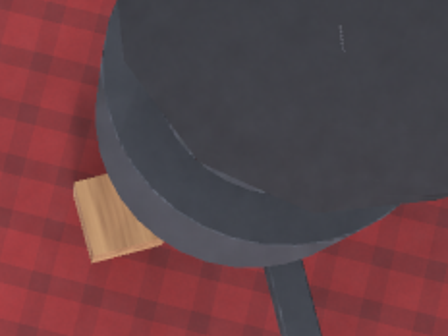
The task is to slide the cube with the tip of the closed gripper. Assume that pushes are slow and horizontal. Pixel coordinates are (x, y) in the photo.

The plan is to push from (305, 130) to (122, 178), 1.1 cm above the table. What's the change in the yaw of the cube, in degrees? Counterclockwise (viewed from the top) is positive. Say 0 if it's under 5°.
34
